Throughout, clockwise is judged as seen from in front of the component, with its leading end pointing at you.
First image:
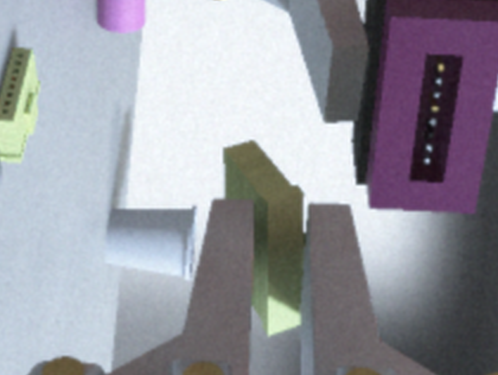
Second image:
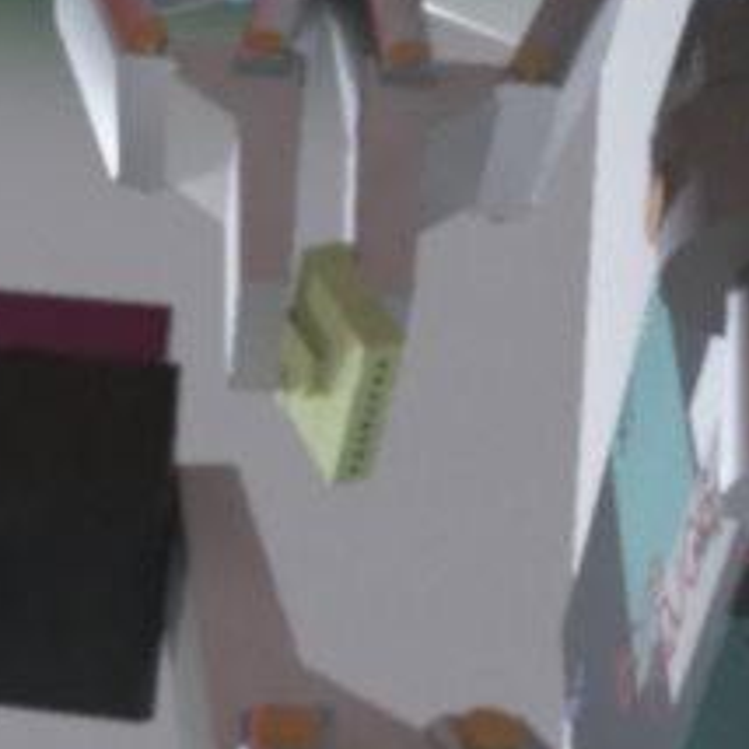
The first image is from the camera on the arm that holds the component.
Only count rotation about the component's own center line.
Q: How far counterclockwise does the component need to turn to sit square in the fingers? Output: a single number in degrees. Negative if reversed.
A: 3
